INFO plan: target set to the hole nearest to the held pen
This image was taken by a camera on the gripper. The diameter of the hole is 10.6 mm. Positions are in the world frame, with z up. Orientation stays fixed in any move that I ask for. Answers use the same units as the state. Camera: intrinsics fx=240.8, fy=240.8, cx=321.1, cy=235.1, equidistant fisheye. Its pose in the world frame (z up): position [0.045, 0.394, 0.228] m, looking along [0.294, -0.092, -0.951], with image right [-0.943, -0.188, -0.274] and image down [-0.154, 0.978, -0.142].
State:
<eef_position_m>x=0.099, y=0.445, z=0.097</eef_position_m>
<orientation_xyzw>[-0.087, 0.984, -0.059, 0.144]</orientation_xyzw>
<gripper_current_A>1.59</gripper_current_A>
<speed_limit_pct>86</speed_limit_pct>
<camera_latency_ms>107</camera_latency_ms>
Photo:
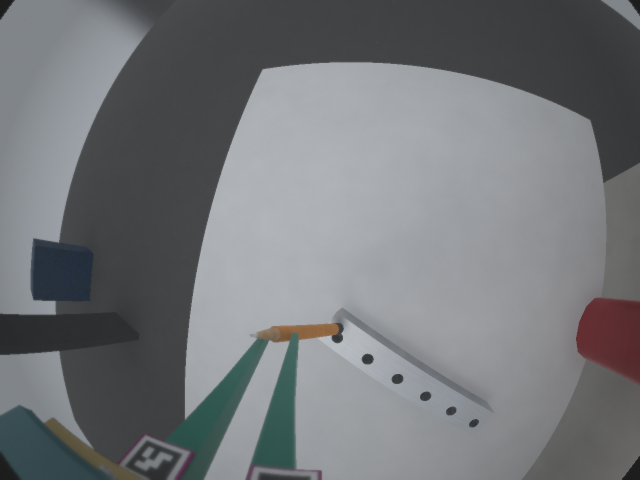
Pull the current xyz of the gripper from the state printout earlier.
x=0.099, y=0.445, z=0.097
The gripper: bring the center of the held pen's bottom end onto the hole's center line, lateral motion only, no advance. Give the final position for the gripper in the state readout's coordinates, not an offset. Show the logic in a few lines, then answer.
Now at x=0.099, y=0.445, z=0.097
Move by x=0.000, y=0.009, z=0.000
x: 0.099 + 0.000 = 0.099
y: 0.445 + 0.009 = 0.454
z: 0.097 + 0.000 = 0.097
=> x=0.099, y=0.454, z=0.097
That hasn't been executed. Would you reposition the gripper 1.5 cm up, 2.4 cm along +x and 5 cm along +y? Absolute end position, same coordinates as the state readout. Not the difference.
x=0.123, y=0.495, z=0.112
